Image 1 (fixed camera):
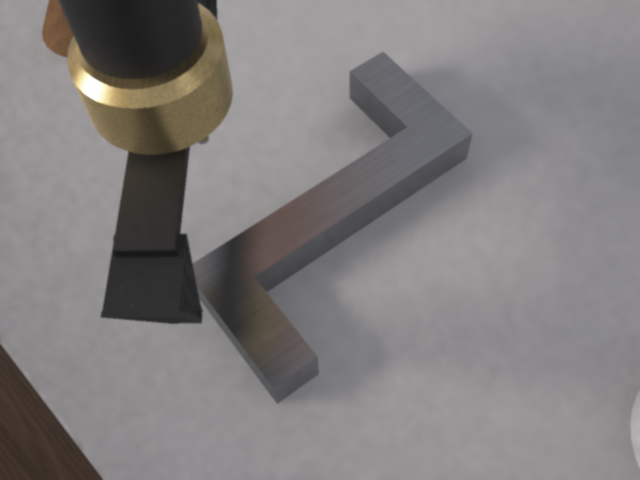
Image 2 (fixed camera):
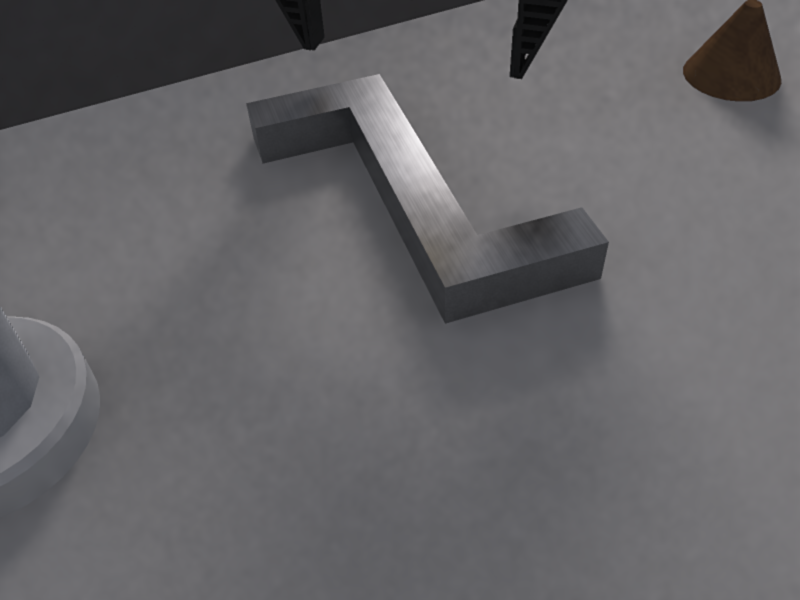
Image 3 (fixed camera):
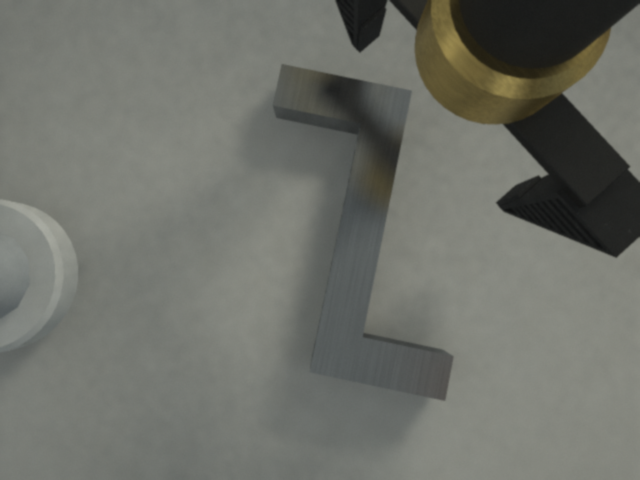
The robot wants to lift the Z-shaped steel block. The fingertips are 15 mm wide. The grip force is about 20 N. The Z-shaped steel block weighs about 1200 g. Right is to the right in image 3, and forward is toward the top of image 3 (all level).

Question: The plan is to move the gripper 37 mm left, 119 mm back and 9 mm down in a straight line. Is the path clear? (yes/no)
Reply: yes
